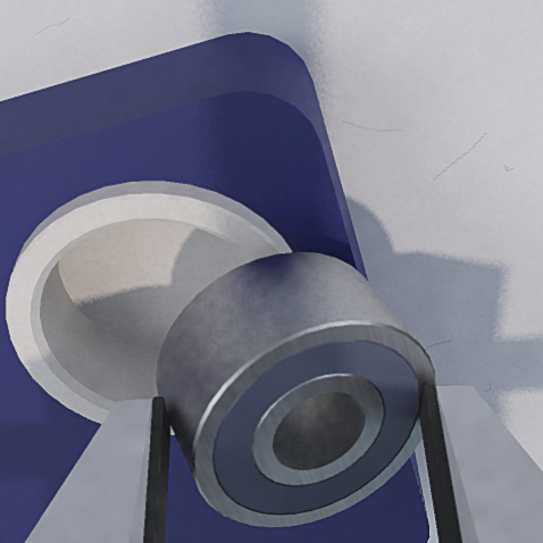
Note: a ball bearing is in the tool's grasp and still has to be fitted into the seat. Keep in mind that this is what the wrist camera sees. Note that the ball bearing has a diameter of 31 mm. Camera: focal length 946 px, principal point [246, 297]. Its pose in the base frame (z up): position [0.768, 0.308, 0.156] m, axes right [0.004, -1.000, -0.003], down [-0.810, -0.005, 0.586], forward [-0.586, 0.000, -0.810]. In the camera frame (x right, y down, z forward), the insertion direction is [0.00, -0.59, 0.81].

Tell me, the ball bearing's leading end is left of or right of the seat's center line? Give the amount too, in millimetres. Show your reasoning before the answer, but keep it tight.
Leading end at [272, 356], seat at [158, 327]
Gap along the axis ≈ 5.5 mm
Pushed straight in, it lands at [271, 329]
Its miss has a component of 113.1 px right
Scale that way ≈ 7.52 px/mm
Offset = 113.1 / 7.52 = 15.0 mm
So: Right, 15.0 mm

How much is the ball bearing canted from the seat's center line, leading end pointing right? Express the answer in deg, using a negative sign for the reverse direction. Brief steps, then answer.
Leading end at [272, 356]
10 mm back along its center line: [302, 404]
If it were straight, that would be at [274, 409]
The difference has a component of 28.6 px right
At about 8.31 px/mm, that's 28.6 / 8.31 = 3.4 mm
Its rear end leans asin(3.4 / 10) = 20° that way, so its leading end points left
So: -20

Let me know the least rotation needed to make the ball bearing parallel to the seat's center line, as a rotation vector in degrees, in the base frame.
[-20, -1, 0]

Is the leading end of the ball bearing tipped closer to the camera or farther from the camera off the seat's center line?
Farther

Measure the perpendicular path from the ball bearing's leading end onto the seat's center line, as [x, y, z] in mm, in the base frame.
[0.3, 15.1, 0.0]
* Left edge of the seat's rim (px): [38, 322]
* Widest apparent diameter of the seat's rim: 239 px
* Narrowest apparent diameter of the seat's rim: 188 px
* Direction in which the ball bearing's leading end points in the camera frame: [-0.34, -0.54, 0.77]
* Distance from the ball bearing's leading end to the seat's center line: 15.1 mm
